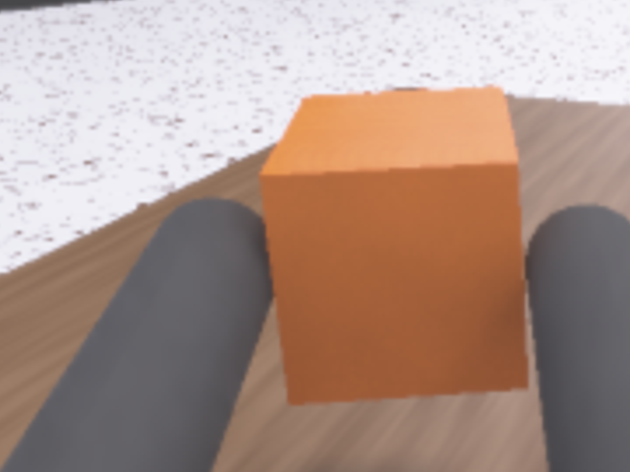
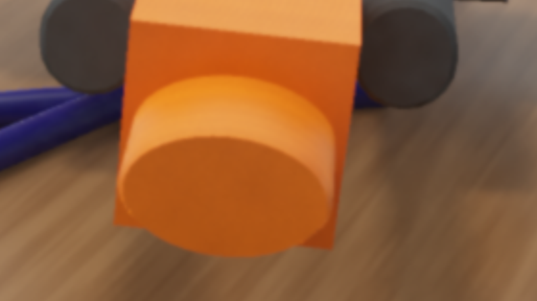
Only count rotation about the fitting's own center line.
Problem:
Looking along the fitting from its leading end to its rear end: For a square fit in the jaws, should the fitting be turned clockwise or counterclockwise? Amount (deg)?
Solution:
Counterclockwise, 4°
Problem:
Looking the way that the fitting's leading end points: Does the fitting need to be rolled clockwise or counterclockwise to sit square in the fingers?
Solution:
Clockwise
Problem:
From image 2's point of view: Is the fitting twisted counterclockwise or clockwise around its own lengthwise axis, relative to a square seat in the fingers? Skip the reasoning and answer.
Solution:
Clockwise
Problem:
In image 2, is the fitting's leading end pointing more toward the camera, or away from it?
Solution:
Toward
